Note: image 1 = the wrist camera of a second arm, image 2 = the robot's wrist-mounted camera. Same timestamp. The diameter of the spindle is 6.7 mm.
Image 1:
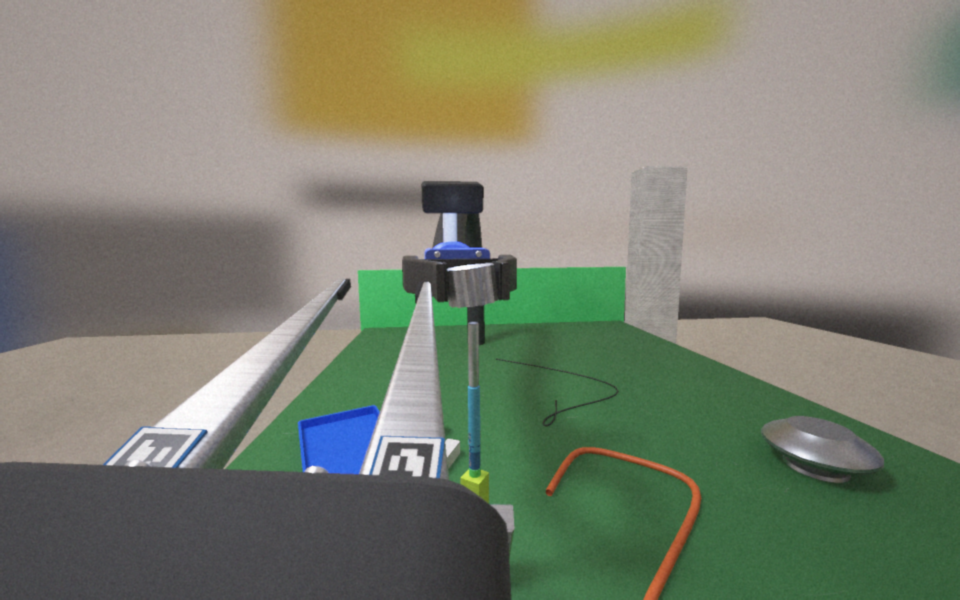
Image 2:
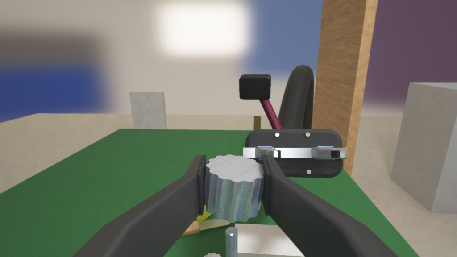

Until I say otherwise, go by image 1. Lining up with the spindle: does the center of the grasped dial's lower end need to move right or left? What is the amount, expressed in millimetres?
1 mm left
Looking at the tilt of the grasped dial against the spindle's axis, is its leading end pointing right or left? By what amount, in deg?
7° right
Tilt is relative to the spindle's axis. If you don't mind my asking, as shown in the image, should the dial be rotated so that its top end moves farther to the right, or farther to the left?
Its top end should move 7° farther to the right.
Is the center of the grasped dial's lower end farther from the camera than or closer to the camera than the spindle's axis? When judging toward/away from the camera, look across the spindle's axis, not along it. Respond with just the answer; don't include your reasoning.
closer
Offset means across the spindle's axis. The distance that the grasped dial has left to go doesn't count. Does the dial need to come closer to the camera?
No.
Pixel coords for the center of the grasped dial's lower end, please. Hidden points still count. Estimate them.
(473, 302)
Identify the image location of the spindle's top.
(473, 323)
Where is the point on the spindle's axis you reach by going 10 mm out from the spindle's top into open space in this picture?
(473, 307)
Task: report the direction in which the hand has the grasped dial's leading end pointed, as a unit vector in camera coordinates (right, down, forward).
[0.12, 0.98, 0.14]
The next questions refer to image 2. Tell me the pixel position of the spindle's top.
(231, 230)
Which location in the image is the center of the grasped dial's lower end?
(231, 203)
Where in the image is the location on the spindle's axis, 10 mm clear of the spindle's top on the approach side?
(231, 214)
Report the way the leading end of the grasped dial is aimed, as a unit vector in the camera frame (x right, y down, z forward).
[-0.10, 0.95, 0.29]
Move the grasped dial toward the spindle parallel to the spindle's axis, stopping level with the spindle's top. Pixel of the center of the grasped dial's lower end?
(231, 225)
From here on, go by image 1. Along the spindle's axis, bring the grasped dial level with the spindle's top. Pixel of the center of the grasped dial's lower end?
(474, 324)
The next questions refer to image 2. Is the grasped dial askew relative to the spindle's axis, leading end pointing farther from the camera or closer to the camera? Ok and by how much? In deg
1° farther
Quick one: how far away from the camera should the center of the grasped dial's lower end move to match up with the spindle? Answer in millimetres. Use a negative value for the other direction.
-4
